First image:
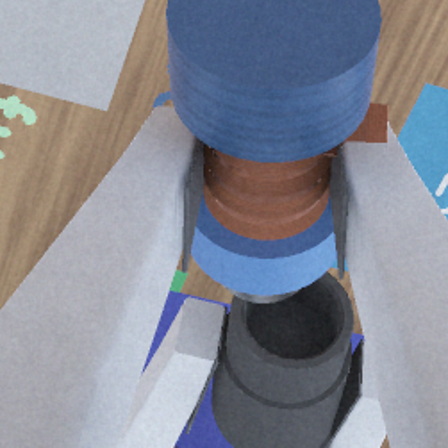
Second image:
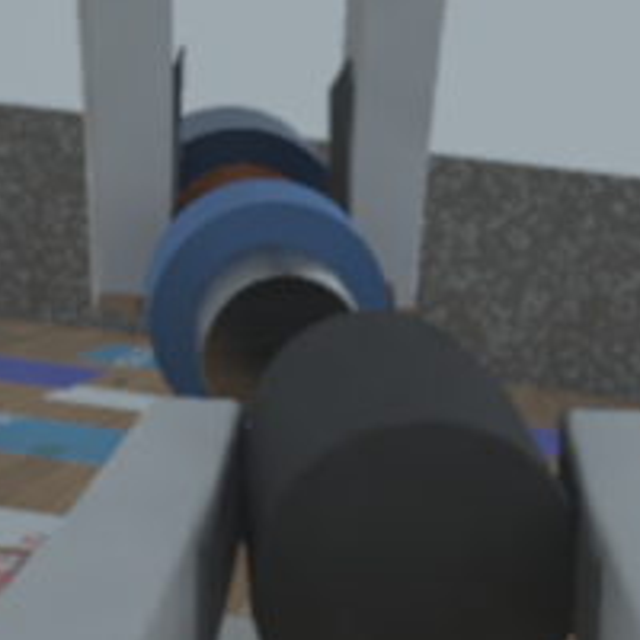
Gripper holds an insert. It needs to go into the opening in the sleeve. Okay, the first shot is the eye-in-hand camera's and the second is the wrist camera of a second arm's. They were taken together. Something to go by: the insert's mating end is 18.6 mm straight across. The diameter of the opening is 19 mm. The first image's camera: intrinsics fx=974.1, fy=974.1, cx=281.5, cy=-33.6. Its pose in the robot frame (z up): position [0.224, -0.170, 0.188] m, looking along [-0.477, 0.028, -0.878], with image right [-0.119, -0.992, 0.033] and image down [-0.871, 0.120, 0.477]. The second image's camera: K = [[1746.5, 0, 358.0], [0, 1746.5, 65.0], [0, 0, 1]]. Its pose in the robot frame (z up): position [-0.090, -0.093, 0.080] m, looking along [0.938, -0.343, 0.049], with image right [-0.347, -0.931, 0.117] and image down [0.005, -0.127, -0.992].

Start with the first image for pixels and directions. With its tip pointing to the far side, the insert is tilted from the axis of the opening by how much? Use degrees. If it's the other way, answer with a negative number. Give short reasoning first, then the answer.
Tip at (263, 259)
50 mm back along its center line: (271, 68)
If it were straight, that would be at (296, 66)
The difference has a component of 5.9 px to the near side
At about 4.7 px/mm, that's 5.9 / 4.7 = 1.3 mm
Its rear end leans asin(1.3 / 50) = 1° that way, so its tip points to the far side
Final answer: +1
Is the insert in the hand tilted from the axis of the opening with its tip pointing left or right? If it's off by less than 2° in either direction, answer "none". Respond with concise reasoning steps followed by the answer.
Tip at (263, 259)
50 mm back along its center line: (271, 68)
If it were straight, that would be at (296, 66)
The difference has a component of 23.5 px left
At about 6.64 px/mm, that's 23.5 / 6.64 = 3.5 mm
Its rear end leans asin(3.5 / 50) = 4° that way, so its tip points right
Final answer: right
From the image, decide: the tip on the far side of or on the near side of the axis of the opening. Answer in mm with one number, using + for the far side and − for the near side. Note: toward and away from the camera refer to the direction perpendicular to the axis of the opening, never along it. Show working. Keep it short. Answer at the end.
The first image: tip at (263, 259), opening at (292, 311)
The second image: tip at (283, 351), opening at (370, 426)
Let g be the gap along the axis, d the offset away from the first image's camera, and s the offset to the right in the first image
s ≈ -7.4 mm
In the first image it looks 7.5 mm out along the axis: 0.53 g + 0.85 d + 0.03 s = 7.5
In the second image it looks 10.5 mm out along the axis: 0.36 g - 0.9 d - 0.23 s = 10.5
Solving: g = 18.4 mm, d = -2.4 mm
Final answer: -2.4
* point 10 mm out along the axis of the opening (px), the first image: (299, 282)
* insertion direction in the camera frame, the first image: [-0.11, 0.77, 0.63]
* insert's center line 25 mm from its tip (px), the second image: (256, 284)
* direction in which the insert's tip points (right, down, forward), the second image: [0.18, 0.17, -0.97]
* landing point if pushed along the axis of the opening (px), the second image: (295, 409)
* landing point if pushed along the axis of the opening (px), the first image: (253, 314)
